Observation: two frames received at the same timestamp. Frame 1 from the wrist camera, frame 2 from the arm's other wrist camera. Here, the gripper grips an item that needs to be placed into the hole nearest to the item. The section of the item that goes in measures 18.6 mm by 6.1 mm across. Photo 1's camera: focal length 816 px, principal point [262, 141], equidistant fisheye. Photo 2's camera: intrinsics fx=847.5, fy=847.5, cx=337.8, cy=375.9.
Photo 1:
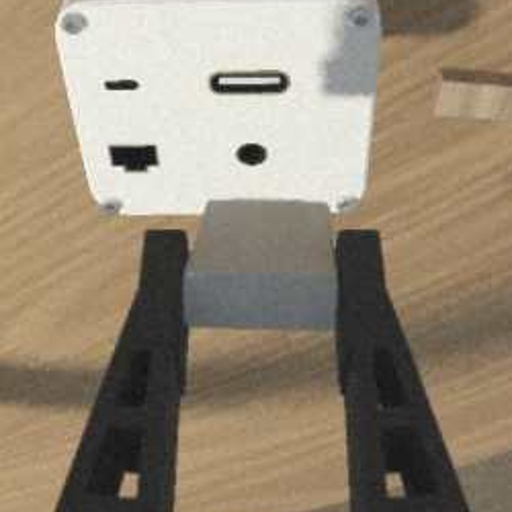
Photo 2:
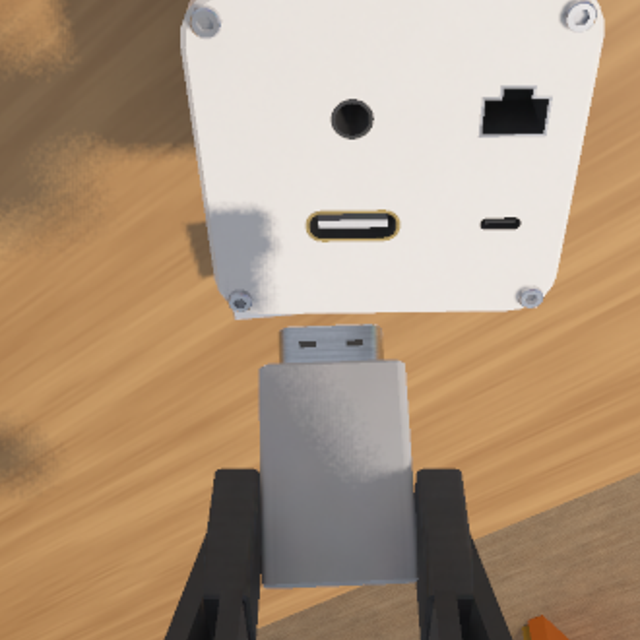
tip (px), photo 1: [268, 210]
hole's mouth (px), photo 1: [249, 82]
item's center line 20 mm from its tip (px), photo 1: [265, 246]
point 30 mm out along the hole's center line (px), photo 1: [247, 170]
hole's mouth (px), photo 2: [353, 226]
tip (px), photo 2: [330, 331]
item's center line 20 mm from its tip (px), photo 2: [334, 439]
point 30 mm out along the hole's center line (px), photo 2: [355, 314]
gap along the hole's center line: 38.8 mm
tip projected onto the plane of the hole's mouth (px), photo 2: [331, 212]
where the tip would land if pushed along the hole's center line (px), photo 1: [267, 93]
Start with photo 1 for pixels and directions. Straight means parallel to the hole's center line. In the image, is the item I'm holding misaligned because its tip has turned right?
Yes
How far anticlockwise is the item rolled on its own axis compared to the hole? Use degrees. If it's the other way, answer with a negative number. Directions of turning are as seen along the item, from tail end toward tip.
-1
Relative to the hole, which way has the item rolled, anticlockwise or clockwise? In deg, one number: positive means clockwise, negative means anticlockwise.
1
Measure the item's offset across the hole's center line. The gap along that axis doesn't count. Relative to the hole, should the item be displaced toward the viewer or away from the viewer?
Toward the viewer
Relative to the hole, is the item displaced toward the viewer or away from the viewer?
Away from the viewer
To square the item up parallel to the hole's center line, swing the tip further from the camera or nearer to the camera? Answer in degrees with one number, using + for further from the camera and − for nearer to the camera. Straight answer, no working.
-29
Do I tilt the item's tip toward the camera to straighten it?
Yes.
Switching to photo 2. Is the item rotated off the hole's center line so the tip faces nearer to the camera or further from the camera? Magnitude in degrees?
29° nearer
